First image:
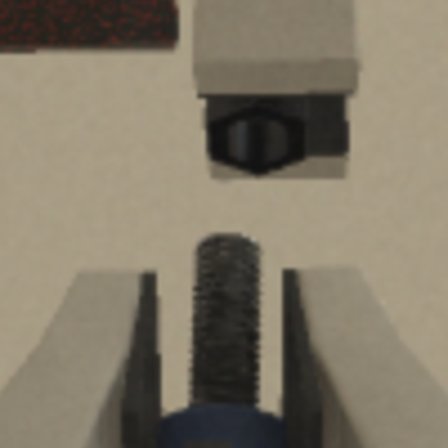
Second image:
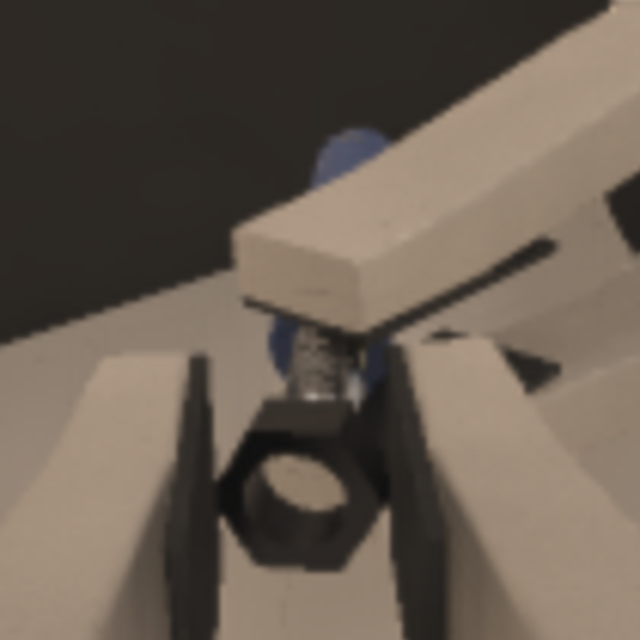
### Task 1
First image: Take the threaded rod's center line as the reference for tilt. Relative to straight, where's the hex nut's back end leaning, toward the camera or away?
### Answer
It's leaning away from the camera.
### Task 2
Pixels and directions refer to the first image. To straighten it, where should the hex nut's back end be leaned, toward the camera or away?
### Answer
It should be leaned toward the camera.
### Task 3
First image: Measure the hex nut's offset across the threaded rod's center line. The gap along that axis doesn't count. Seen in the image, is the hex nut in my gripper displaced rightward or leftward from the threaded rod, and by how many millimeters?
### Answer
Rightward, 4.1 mm
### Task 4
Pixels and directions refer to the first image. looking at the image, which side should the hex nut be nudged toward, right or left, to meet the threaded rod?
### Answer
left
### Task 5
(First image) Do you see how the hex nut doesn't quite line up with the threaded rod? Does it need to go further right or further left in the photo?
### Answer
It needs to go further left.
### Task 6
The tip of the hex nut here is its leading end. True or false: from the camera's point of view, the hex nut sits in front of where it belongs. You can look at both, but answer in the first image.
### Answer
True
